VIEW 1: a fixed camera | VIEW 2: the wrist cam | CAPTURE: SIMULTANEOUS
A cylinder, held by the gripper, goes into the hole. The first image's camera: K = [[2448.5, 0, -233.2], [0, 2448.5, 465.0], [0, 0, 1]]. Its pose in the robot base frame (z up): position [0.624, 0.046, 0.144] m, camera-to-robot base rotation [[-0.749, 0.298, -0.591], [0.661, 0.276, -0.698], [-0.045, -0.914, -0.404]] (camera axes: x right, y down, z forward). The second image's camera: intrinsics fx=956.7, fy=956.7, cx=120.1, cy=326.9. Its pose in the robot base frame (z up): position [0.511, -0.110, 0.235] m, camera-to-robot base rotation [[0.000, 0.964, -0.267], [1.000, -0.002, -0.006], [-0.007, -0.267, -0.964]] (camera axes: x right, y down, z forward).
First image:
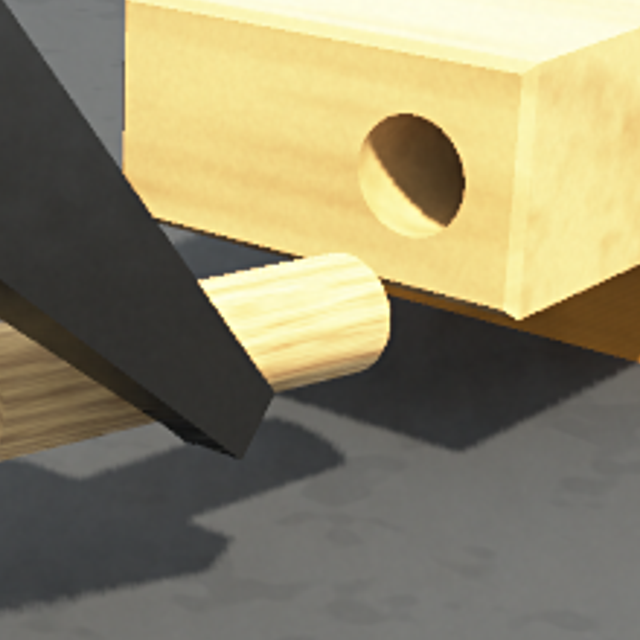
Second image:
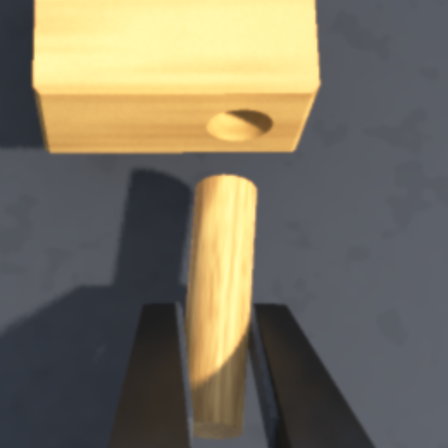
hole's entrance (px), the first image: (410, 175)
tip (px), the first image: (342, 313)
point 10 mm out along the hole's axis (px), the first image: (348, 199)
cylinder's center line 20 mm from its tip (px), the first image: (197, 346)
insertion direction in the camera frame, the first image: [0.75, -0.30, 0.59]
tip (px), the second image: (225, 190)
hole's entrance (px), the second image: (240, 125)
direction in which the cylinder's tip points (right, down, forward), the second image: [0.10, -0.93, 0.35]
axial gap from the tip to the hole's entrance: 7.7 mm
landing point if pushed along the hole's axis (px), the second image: (224, 154)
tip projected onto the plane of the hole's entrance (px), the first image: (389, 292)

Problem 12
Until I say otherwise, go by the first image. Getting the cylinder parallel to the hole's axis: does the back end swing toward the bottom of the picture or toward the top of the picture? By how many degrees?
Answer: 7° down

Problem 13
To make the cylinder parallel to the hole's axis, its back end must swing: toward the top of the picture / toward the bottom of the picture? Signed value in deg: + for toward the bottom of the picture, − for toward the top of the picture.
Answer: +7

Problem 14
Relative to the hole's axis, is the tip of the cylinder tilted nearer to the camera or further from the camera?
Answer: nearer

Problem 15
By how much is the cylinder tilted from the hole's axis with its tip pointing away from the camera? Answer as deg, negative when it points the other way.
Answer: -2

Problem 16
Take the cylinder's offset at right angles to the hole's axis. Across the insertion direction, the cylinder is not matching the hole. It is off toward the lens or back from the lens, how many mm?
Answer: Back from the lens, 7.9 mm.

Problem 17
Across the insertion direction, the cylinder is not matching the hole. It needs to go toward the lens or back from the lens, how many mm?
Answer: Toward the lens, 7.9 mm.

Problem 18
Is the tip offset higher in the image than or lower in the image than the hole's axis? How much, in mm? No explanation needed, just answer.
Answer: 10.0 mm lower

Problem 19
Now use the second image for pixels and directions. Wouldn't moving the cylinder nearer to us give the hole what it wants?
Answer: Yes

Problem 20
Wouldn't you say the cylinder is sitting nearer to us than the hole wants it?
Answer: No
